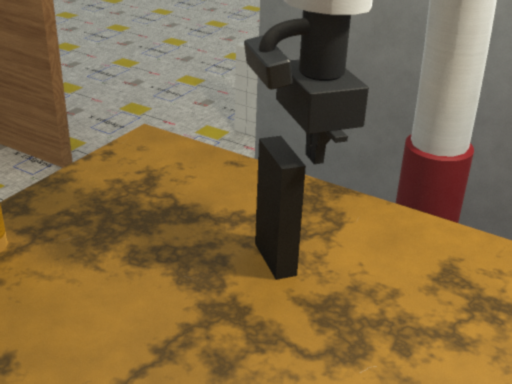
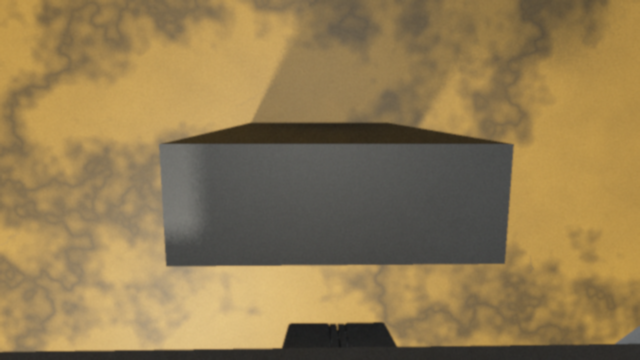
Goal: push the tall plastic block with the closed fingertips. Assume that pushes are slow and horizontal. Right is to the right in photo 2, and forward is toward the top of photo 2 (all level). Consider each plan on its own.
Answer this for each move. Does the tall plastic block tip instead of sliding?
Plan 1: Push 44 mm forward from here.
Yes
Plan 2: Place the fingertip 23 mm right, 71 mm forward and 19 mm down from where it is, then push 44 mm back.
Yes
